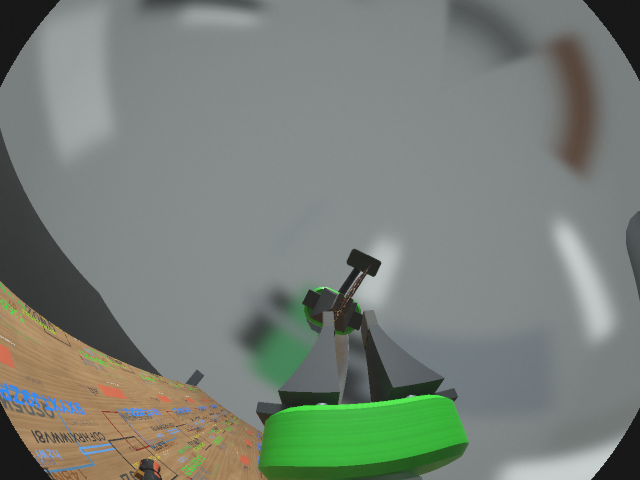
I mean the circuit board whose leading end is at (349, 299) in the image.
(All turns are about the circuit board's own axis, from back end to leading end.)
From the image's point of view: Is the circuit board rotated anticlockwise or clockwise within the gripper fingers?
clockwise
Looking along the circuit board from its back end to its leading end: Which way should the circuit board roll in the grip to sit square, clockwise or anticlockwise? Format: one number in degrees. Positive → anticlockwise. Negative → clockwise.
-8.9
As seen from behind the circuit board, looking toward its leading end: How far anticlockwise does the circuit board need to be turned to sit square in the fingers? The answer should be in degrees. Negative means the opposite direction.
-8.9
